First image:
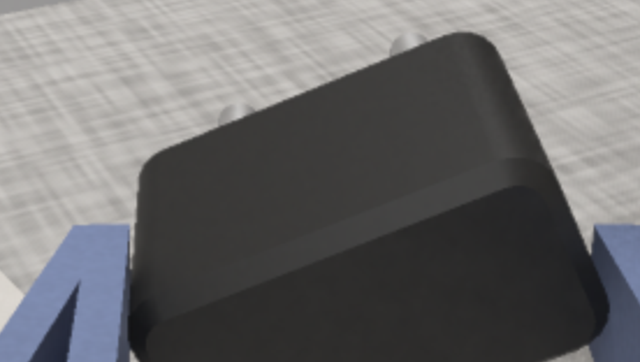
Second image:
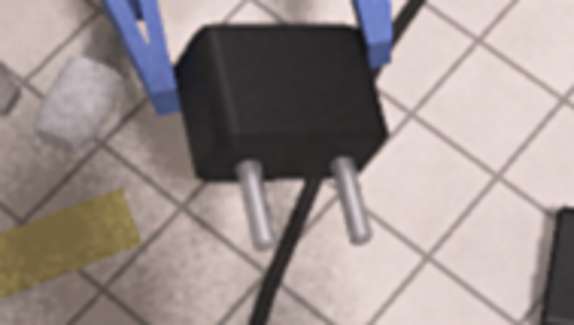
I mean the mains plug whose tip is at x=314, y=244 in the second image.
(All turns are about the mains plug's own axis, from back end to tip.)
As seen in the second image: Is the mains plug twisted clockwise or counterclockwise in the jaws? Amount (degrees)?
24° clockwise
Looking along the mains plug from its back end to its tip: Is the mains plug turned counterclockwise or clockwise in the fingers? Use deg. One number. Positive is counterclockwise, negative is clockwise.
+24
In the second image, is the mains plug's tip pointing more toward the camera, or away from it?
toward
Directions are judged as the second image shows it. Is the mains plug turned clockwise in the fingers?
yes
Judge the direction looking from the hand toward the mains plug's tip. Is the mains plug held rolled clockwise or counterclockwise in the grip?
counterclockwise
